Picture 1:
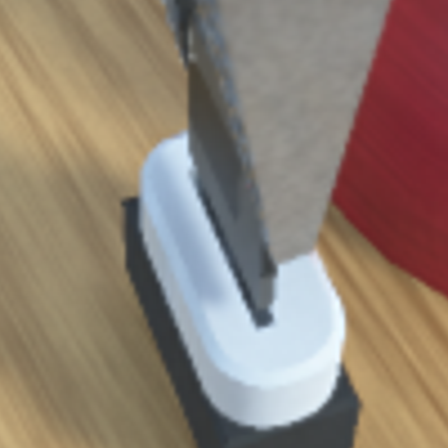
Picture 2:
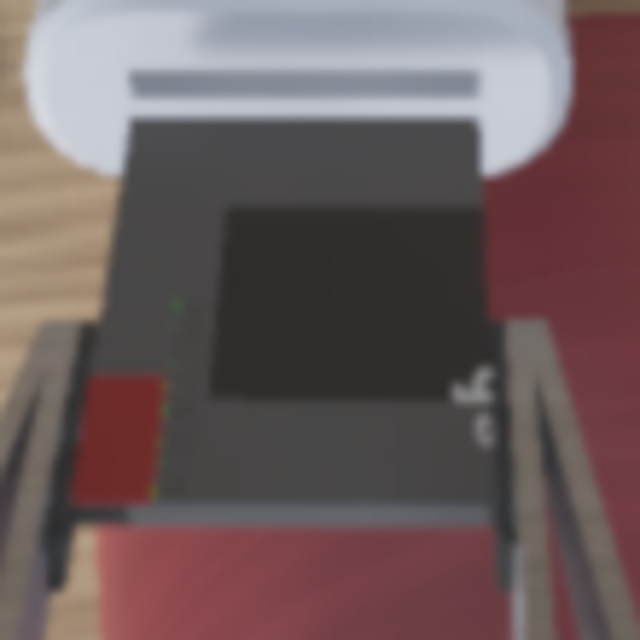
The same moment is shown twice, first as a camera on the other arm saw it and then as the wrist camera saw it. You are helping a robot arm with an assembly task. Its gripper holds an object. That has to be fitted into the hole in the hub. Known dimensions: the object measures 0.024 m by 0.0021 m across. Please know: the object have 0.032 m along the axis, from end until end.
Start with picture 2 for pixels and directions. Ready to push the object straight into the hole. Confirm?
Yes. It's lined up and straight, so guide it straight in.
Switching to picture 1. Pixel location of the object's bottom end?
(229,227)
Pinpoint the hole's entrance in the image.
(230,244)
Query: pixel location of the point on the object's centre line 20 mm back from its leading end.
(233,145)
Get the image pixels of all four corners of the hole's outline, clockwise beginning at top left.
(186,169), (205,163), (276,323), (256,330)
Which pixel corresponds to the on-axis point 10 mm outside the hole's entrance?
(231,205)
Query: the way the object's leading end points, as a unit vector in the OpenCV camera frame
[0.04, 0.56, 0.83]
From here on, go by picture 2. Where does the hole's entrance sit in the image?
(304,84)
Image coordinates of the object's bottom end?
(305,125)
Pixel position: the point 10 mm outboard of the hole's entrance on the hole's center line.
(298,186)
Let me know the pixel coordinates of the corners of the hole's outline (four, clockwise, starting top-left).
(128,70), (479,70), (479,98), (130,98)
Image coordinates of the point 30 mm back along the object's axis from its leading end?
(285,487)
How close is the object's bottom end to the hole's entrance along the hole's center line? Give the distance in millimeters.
4 mm
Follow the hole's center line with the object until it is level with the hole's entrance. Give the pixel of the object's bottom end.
(307,84)
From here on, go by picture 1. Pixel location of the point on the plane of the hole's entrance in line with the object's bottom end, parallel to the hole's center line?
(229,242)
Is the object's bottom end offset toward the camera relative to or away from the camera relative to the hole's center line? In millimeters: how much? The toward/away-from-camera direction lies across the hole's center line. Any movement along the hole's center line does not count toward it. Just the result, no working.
0 mm
